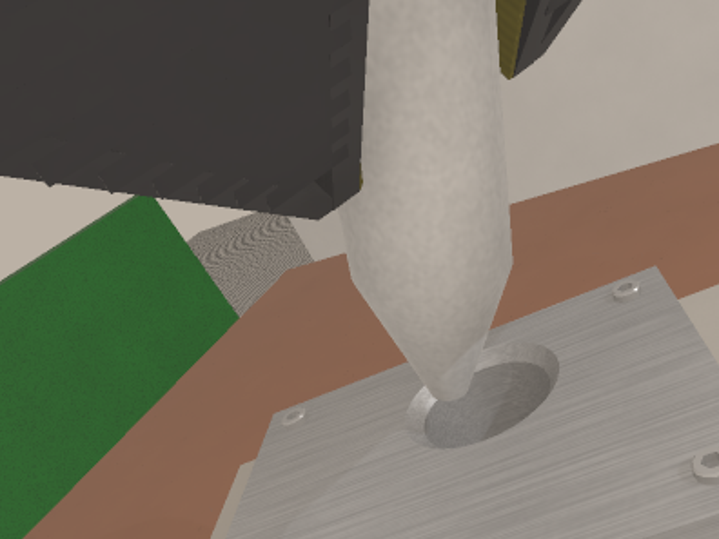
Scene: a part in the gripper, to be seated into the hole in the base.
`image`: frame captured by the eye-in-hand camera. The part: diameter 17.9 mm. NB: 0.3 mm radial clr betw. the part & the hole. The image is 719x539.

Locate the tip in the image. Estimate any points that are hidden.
[449, 391]
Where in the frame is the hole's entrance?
[480, 391]
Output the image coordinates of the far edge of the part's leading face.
[445, 383]
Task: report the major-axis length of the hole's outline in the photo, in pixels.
138
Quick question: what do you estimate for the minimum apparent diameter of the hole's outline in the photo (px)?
69
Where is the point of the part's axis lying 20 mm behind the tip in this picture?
[427, 231]
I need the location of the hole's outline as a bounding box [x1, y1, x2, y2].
[417, 350, 545, 437]
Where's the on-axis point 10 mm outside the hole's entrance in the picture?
[449, 329]
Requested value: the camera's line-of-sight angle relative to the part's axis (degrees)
60.2
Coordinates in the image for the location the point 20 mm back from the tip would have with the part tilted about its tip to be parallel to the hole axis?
[372, 247]
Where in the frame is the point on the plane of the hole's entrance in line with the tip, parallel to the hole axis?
[464, 419]
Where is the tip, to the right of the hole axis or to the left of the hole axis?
Left
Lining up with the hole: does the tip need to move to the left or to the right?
Right
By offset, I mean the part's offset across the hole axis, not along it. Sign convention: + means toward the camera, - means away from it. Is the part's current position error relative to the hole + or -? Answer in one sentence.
The error is +.
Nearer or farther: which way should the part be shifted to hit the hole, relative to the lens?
Farther
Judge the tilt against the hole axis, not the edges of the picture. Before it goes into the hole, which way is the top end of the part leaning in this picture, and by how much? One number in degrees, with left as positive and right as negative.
-17.7°
